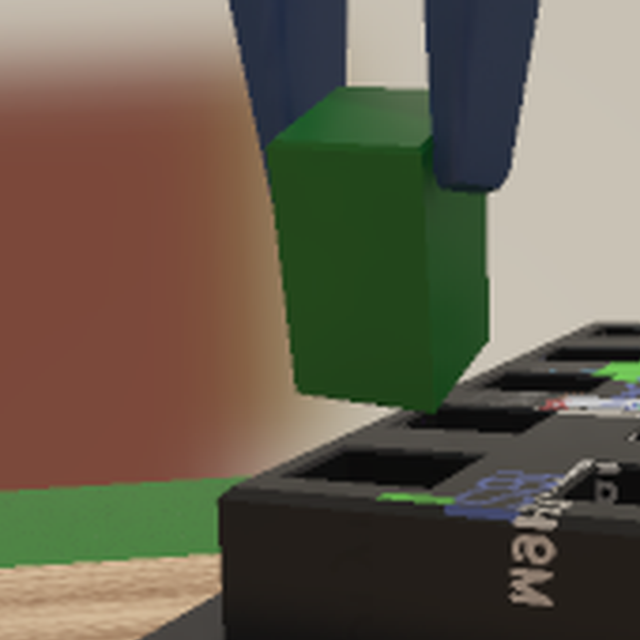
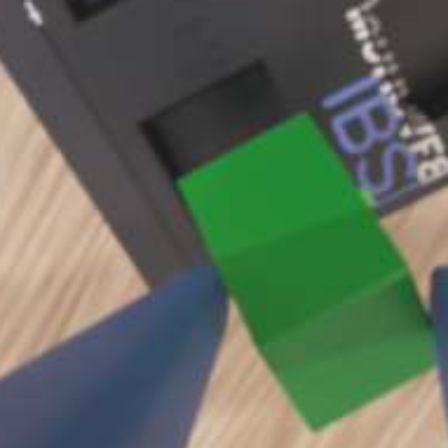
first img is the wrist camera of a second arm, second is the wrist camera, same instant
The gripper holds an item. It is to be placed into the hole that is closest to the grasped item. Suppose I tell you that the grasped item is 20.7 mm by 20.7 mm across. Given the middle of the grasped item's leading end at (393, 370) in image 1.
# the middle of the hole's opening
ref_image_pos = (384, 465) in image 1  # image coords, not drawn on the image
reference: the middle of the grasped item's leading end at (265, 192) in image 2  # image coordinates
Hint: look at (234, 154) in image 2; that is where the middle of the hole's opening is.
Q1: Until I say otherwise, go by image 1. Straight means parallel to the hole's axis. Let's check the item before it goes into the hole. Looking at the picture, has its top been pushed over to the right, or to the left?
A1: Left

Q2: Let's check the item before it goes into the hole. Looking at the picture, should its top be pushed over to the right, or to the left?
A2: Right

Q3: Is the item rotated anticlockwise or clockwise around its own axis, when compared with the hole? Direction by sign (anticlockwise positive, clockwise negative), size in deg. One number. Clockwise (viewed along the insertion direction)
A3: -1

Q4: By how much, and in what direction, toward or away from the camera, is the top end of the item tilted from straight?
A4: 20° toward the camera

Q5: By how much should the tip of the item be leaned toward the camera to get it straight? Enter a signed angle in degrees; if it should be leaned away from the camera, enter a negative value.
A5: 20°

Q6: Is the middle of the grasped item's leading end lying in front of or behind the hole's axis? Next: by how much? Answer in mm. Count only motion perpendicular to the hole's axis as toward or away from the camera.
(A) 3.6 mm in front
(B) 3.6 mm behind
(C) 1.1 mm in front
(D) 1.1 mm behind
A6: A

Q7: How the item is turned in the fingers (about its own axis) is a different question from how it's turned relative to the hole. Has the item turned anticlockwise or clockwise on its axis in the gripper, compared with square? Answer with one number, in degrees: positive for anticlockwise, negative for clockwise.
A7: 18

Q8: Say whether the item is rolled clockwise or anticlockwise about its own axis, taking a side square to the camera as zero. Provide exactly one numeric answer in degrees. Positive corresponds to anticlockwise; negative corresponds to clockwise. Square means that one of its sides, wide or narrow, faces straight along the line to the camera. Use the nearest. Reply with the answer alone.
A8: -25
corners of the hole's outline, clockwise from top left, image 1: (283, 476), (347, 446), (482, 455), (428, 487)
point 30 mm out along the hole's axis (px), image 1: (383, 256)
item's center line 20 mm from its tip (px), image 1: (384, 236)
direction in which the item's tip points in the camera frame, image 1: [0.14, 0.78, 0.60]
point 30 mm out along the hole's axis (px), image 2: (250, 225)
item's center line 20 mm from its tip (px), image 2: (313, 277)
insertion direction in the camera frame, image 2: [-0.17, -0.47, 0.87]
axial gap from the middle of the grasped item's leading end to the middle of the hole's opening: 14.5 mm
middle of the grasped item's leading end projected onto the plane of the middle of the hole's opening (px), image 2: (256, 161)
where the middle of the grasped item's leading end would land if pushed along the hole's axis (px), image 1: (394, 470)

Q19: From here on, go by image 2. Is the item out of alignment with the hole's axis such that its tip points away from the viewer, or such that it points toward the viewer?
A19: toward

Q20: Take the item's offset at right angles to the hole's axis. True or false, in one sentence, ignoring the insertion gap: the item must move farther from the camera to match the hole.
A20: False, it must not move farther from the camera.
